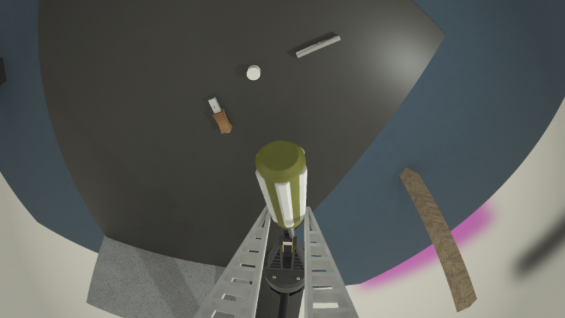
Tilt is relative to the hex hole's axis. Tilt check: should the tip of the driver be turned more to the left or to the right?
left
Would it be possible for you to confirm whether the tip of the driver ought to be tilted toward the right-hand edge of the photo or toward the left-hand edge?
It ought to be tilted toward the left-hand edge.
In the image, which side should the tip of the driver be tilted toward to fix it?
Left
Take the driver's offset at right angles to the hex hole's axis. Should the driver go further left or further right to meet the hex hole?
left
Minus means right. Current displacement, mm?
-4.0 mm
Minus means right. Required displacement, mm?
4.0 mm
